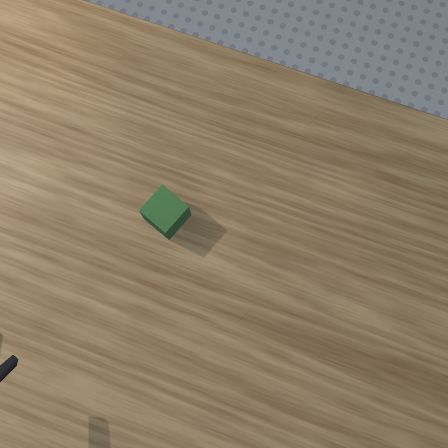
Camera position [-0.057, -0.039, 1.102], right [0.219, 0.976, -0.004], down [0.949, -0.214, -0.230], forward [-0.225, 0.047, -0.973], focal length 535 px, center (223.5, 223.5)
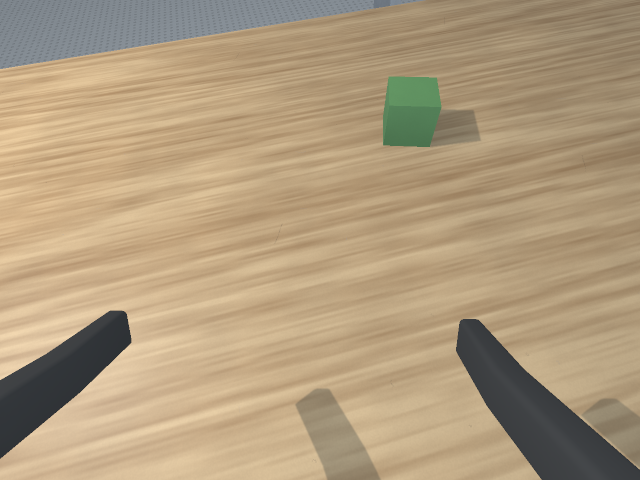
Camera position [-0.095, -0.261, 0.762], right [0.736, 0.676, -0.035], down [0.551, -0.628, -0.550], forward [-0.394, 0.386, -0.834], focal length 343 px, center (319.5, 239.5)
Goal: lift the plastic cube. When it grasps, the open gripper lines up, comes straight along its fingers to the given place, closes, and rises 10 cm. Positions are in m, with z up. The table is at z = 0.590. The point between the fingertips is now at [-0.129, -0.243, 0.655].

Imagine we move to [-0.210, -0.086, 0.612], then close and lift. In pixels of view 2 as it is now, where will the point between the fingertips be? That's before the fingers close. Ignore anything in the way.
[374, 110]

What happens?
It's held firmly, and lifts cleanly.

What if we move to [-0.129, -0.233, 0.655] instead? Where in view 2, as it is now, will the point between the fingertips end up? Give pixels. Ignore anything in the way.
[312, 308]

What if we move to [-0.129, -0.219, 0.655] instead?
[339, 281]

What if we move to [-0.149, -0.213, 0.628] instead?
[313, 270]

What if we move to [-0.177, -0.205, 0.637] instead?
[279, 215]

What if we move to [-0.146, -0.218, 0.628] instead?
[310, 283]

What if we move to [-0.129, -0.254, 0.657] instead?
[264, 355]

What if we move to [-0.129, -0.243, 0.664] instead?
[286, 322]

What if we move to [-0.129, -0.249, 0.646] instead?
[281, 352]
